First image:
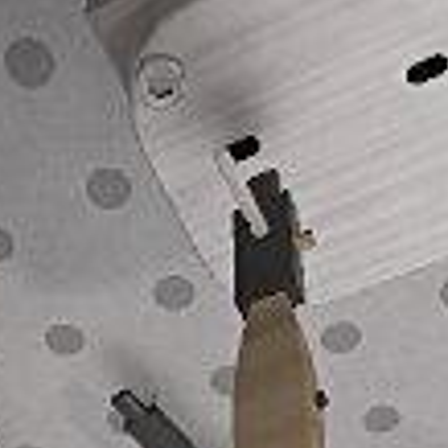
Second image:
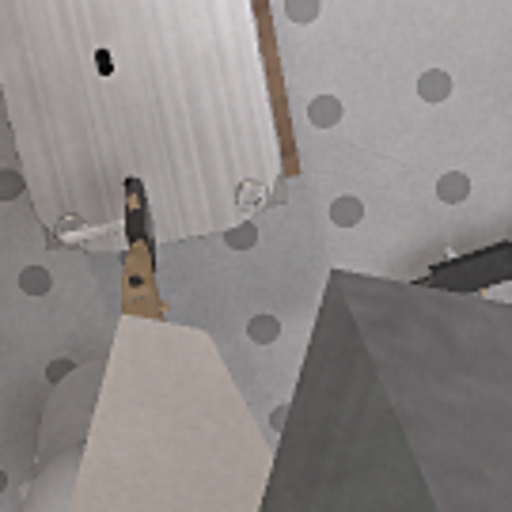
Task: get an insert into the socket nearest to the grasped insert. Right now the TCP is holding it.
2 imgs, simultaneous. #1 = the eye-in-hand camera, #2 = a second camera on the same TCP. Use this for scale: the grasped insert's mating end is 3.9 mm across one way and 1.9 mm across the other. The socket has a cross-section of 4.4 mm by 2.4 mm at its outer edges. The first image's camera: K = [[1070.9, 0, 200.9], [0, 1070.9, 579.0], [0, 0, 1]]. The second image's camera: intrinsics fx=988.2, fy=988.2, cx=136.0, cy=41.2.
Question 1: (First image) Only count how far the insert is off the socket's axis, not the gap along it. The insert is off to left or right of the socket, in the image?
Right

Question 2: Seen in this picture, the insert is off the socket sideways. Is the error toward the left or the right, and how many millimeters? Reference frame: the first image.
Toward the right, 2.1 mm

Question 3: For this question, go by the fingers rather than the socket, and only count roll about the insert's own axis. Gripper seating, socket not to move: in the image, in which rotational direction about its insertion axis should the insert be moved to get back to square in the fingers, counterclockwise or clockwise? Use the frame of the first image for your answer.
Clockwise

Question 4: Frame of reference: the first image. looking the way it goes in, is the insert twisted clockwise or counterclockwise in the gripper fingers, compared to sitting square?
counterclockwise

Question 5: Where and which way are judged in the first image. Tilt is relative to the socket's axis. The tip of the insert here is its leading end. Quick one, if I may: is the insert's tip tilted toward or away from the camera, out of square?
Toward

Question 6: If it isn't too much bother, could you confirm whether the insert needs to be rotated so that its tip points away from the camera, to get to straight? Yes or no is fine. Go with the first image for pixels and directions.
Yes

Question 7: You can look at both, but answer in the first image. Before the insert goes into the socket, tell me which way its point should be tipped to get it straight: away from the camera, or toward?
Away
